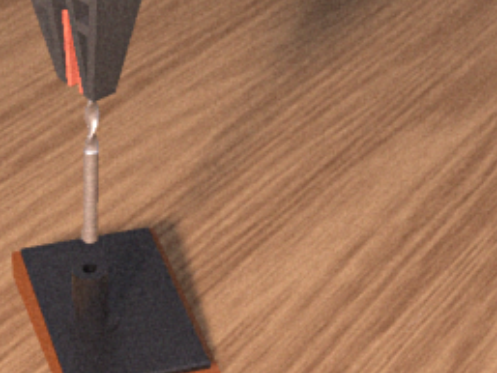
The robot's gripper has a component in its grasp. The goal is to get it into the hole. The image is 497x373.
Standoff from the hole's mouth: 8.4 mm
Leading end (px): (90, 240)
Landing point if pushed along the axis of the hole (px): (91, 271)
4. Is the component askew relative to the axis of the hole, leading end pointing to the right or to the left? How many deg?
Left, 3°
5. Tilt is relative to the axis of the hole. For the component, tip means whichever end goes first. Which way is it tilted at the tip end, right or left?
left
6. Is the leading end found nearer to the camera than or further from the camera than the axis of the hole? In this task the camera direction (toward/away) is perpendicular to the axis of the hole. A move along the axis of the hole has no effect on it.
Nearer
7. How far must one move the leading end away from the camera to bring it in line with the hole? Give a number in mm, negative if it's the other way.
+1.1
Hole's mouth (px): (89, 268)
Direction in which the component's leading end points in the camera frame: [-0.10, 0.78, 0.62]
